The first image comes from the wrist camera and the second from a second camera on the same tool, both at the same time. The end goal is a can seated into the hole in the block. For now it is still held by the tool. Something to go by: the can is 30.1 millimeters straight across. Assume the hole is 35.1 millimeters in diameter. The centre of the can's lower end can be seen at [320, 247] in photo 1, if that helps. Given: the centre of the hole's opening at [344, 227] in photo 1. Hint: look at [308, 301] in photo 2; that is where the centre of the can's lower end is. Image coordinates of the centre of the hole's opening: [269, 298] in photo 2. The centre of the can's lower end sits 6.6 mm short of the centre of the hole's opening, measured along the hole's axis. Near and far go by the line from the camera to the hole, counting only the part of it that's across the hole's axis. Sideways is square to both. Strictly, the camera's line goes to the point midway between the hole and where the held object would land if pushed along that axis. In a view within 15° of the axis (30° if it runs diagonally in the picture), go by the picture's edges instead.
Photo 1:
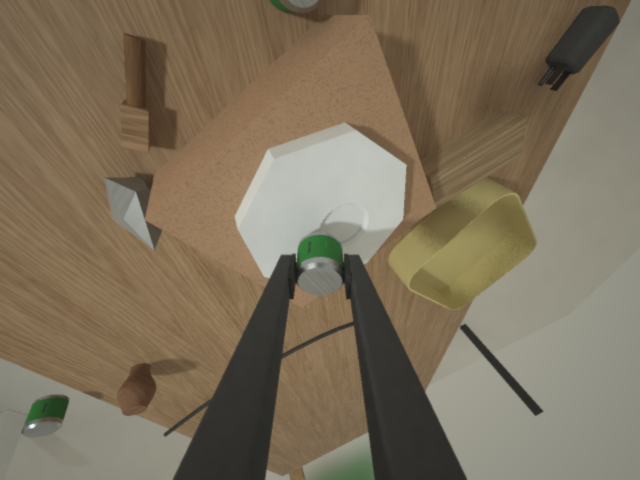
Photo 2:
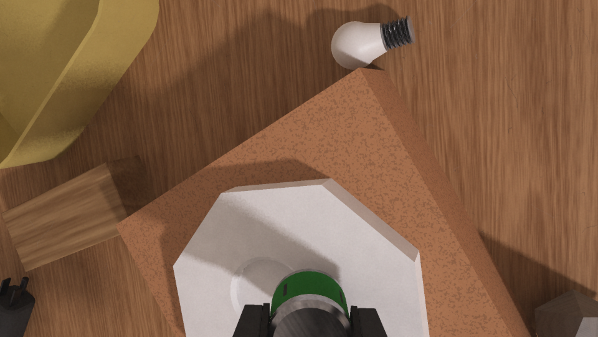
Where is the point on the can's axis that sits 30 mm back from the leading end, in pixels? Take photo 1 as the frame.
[320, 281]

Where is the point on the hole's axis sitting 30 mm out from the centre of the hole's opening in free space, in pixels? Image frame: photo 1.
[364, 255]

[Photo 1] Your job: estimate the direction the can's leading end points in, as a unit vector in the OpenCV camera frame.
[0.00, -0.66, 0.75]

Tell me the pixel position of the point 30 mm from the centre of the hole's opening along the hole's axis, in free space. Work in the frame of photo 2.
[236, 332]

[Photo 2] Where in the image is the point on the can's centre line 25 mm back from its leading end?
[309, 333]

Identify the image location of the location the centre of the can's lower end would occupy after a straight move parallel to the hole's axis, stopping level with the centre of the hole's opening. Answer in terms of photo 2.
[314, 294]

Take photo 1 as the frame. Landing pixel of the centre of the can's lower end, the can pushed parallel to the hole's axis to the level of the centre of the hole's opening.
[316, 241]

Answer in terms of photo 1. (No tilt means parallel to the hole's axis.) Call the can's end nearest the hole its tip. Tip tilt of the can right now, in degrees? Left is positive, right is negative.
-19°

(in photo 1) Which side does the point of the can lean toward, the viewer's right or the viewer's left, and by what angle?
The viewer's right, 19°

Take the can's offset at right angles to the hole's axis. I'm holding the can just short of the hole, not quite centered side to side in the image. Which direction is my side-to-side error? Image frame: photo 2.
Rightward.

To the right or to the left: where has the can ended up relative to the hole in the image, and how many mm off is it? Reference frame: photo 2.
To the right, 13.1 mm

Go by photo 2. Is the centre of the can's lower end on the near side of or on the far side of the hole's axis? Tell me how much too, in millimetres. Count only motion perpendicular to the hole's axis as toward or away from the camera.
Near side, 17.4 mm

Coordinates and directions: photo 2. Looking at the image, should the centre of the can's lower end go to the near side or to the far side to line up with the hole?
Far side
